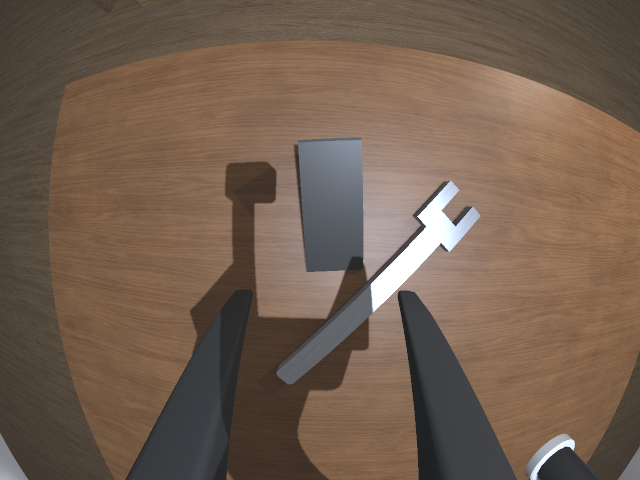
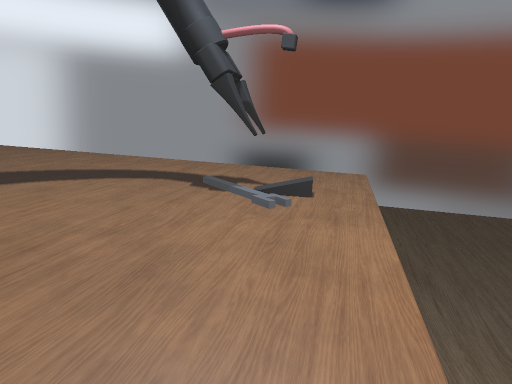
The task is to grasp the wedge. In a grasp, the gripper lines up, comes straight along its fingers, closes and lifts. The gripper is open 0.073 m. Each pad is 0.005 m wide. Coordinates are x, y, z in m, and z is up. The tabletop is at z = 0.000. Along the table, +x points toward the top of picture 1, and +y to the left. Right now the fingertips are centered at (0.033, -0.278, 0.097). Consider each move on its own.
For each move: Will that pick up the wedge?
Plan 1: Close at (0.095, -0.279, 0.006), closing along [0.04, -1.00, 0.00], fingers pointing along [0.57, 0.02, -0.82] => Yes.
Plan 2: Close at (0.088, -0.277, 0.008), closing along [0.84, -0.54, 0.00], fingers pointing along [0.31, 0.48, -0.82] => No.
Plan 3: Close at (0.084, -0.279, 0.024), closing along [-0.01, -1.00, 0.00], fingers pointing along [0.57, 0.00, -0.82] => No.
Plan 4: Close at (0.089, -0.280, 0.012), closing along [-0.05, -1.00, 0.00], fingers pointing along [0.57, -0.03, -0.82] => Yes.
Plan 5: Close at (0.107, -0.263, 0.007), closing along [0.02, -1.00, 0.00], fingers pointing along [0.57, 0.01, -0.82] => No.
